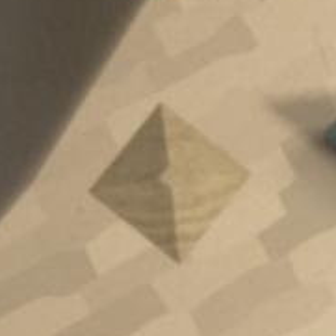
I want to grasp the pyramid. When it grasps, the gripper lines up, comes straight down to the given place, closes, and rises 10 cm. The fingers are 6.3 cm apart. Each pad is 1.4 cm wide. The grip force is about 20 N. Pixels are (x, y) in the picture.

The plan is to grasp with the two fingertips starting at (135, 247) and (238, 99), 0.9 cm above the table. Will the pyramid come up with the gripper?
No
